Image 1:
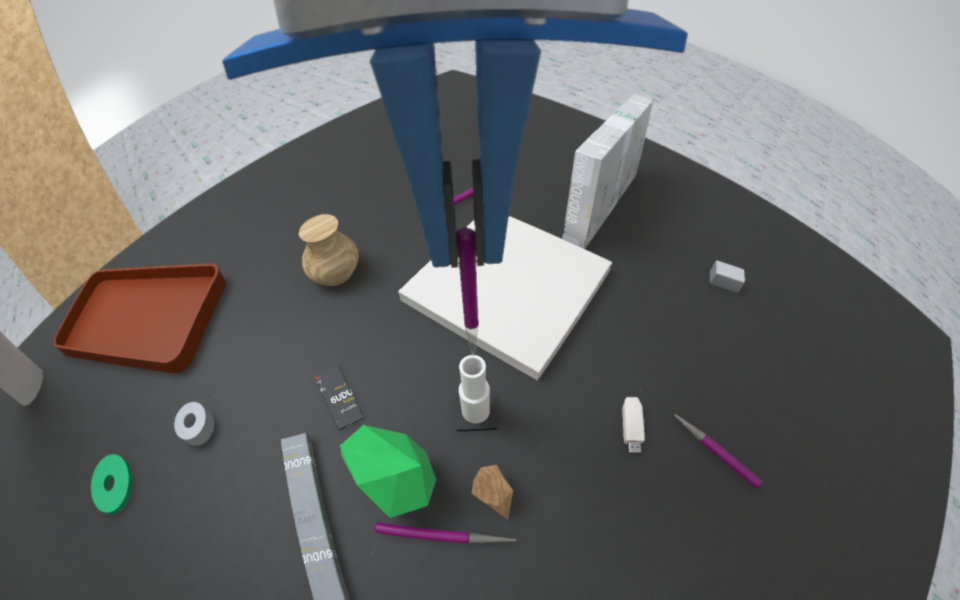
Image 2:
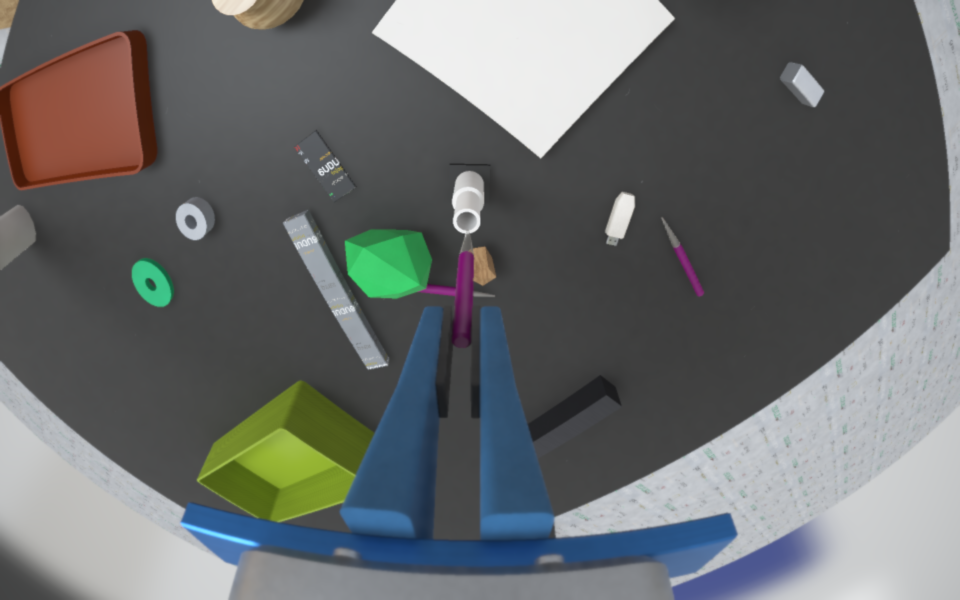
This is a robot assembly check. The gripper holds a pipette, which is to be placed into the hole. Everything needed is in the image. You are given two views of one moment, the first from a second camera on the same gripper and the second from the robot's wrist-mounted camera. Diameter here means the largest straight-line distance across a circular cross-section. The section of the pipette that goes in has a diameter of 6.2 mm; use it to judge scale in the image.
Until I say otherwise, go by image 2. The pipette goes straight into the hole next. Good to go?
Yes. It's lined up and straight, so slide it straight in.
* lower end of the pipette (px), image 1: (473, 355)
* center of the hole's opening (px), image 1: (472, 366)
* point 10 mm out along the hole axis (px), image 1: (471, 356)
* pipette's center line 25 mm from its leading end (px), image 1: (471, 324)
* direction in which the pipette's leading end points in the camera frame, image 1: [0.02, 0.62, 0.78]
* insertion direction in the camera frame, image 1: [0.02, 0.63, 0.78]
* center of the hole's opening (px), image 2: (466, 221)
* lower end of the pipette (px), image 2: (468, 230)
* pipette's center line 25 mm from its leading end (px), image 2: (466, 256)
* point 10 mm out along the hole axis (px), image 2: (466, 230)
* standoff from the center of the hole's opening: 0.0106 m
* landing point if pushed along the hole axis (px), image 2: (468, 221)
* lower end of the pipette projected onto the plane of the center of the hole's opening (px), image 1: (474, 366)
